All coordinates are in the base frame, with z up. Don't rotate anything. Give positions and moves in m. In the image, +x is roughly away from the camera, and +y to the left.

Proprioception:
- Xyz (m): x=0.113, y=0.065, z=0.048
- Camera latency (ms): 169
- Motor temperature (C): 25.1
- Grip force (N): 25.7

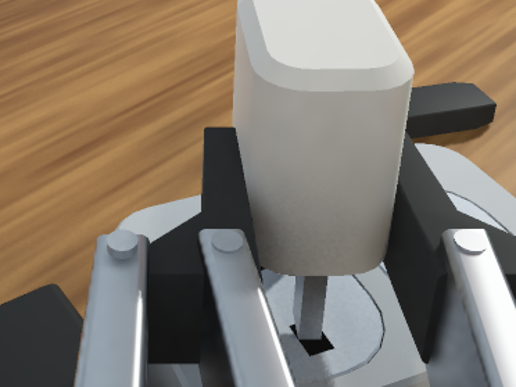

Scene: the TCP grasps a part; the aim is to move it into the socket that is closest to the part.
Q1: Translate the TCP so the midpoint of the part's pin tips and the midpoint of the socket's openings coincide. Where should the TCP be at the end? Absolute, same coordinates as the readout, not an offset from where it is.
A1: x=0.112, y=0.068, z=0.046
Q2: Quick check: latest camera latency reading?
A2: 169 ms
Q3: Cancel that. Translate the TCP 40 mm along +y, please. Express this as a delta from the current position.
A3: x=0.000, y=0.040, z=0.000
